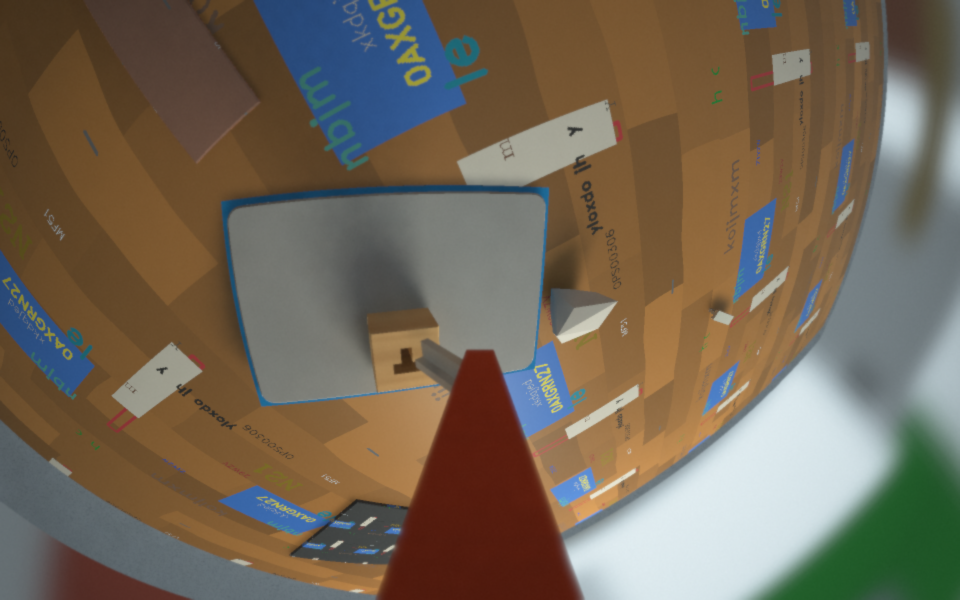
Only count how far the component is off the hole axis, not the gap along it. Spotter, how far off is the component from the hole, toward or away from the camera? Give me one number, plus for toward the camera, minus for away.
+4.1 mm
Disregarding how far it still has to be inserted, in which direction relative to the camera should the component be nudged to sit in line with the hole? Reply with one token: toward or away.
away
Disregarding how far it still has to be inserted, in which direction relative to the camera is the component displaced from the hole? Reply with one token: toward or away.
toward
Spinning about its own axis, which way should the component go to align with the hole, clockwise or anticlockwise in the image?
It should go clockwise.
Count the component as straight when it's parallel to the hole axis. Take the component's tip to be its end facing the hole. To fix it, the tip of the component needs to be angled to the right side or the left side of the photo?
It needs to be angled to the right side.
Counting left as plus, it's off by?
-6.8 mm
